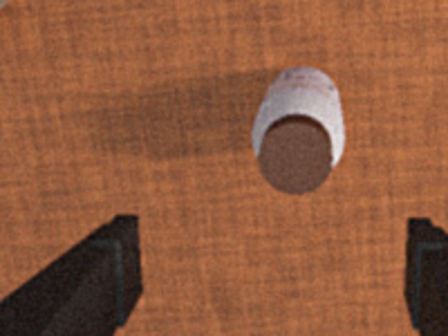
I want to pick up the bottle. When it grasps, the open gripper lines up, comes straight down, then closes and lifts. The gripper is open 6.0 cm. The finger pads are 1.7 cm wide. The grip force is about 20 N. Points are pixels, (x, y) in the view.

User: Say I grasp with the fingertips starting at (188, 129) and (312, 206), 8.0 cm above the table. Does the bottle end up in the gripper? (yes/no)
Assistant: no
